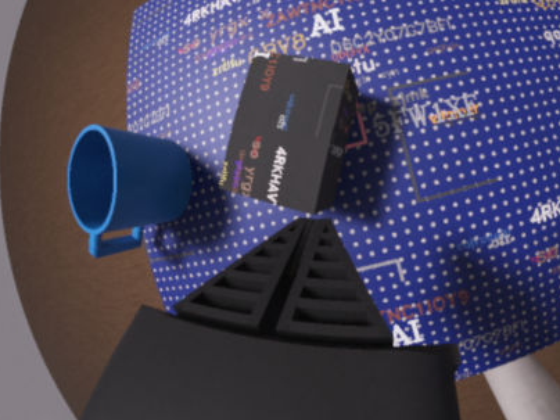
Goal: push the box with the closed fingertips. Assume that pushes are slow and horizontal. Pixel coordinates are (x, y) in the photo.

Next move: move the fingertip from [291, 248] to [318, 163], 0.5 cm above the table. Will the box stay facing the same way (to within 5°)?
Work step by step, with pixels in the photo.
In the photo, it goes mostly up.
The center of mass is at [294, 134]. Projected to the push's height, it's at [304, 138].
The push's line passes right of the center of mass.
Pushing up, right of the center of mass, turns it counterclockwise.
Answer: No
